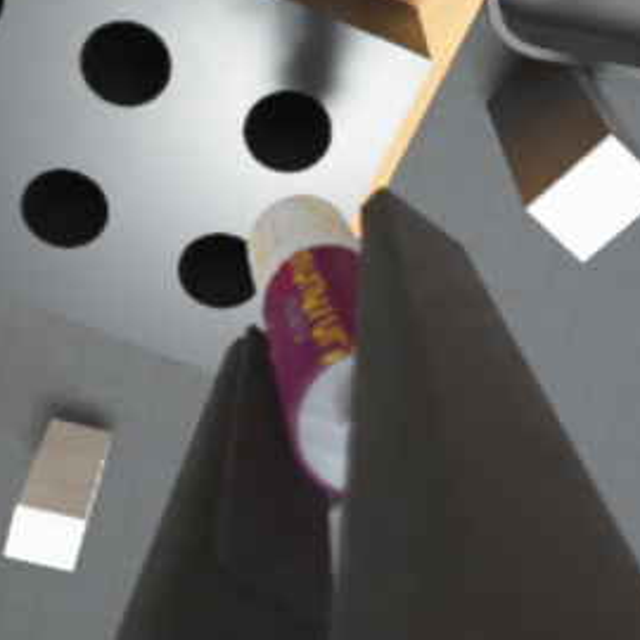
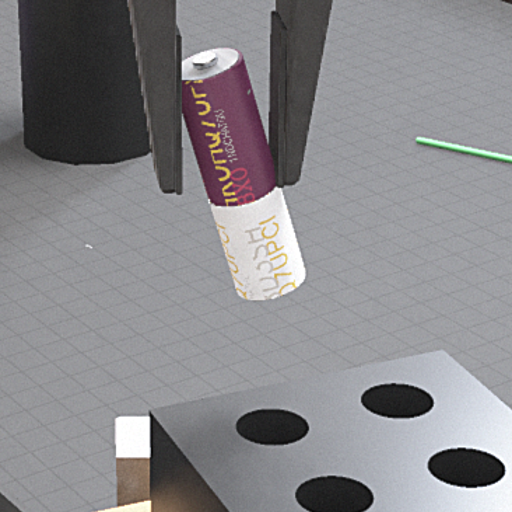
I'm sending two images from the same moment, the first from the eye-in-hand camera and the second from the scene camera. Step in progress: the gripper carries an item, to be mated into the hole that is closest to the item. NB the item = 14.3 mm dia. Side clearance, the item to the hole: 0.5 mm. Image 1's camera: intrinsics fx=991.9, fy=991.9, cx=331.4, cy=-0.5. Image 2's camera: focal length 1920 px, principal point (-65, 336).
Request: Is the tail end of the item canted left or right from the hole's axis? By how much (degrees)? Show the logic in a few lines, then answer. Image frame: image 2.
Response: Tip at (271, 282)
50 mm back along its center line: (206, 64)
If it were straight, that would be at (275, 48)
The difference has a component of 69.0 px left
At about 5.26 px/mm, that's 69.0 / 5.26 = 13.1 mm
Its tail end leans asin(13.1 / 50) = 15° that way, so its tip points right
Answer: Left, 15°

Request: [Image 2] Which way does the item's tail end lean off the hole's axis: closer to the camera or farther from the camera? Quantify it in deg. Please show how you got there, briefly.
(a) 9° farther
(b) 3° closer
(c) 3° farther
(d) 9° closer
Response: If it were straight, the item would be seen about 64° from end-on
It's seen about 61° from end-on
Its tail end leans 64 - 61 = 3° closer to the camera, so its tip points farther from the camera
Answer: b

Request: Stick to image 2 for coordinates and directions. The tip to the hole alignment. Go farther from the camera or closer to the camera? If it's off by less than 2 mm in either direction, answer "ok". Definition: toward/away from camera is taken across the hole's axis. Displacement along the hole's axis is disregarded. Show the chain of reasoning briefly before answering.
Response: Image 2: tip at (271, 282), hole at (272, 426)
Image 1: tip at (300, 244), hole at (287, 132)
Let g be the gap along the axis, d the offset away from image 2's camera, and s the offset to the right in image 2
s ≈ -0.8 mm
In image 2 it looks 29.3 mm out along the axis: 0.86 g + 0.51 d = 29.3
In image 1 it looks 3.4 mm across the axis (right is positive): 0.73 d - 0.68 s = 3.4
Solving: g = 31.7 mm, d = 3.9 mm
Answer: Closer

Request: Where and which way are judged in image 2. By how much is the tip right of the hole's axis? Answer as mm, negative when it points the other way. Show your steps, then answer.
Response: Tip at (271, 282), hole at (272, 426)
Gap along the axis ≈ 31.7 mm
Pushed straight in, it lands at (268, 417)
Its miss has a component of 4.0 px left
Scale that way ≈ 4.81 px/mm
Offset = 4.0 / 4.81 = 0.8 mm
Answer: -0.8
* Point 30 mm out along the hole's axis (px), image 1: (277, 222)
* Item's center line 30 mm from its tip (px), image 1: (335, 331)
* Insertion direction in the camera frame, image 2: [0.06, 0.88, 0.46]
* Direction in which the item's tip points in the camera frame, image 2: [0.33, 0.83, 0.46]
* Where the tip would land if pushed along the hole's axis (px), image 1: (306, 145)

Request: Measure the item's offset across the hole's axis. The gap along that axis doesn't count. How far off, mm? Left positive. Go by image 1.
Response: -3.4 mm

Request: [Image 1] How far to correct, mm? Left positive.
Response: 3.4 mm
